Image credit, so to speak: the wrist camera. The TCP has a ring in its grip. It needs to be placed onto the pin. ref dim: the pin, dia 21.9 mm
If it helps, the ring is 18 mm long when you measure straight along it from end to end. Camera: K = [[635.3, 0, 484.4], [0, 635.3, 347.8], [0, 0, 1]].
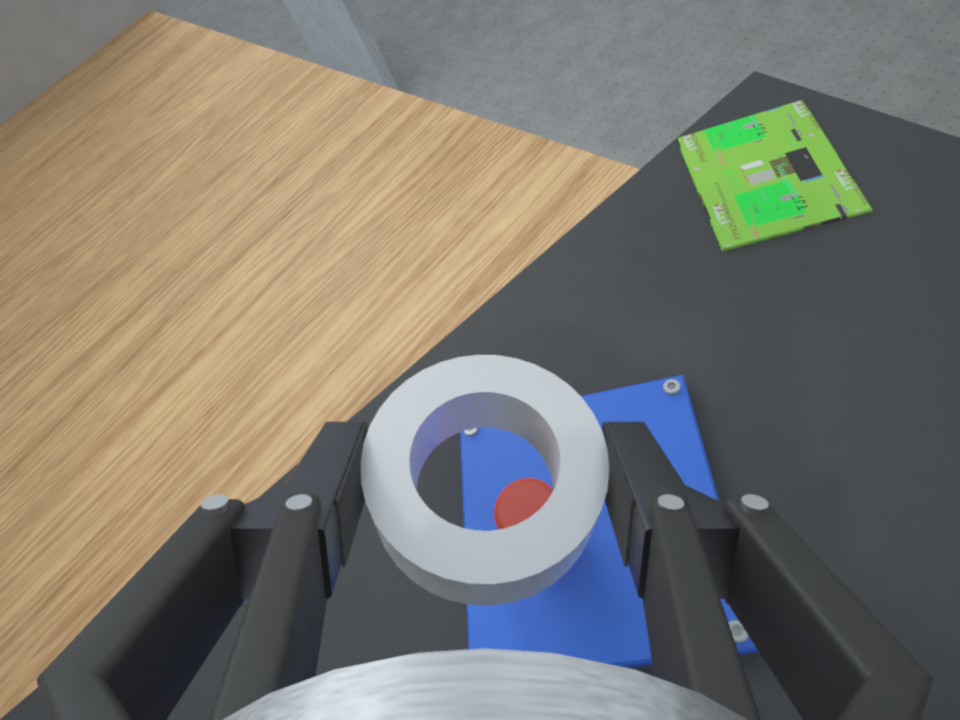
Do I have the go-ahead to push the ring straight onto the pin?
Not yet. Swing the ring's top 18° left, pivoting on its leading end. Shift the ring 12.7 mm up in the image. Then guide it straight on.
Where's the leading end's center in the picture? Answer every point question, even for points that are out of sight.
[484, 488]
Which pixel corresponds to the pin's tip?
[524, 507]
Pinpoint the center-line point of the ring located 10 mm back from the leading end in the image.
[484, 471]
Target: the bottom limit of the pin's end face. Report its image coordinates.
[525, 535]
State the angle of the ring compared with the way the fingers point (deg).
56
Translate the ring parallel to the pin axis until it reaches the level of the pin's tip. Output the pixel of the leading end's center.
[534, 546]
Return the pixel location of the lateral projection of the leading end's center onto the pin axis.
[475, 443]
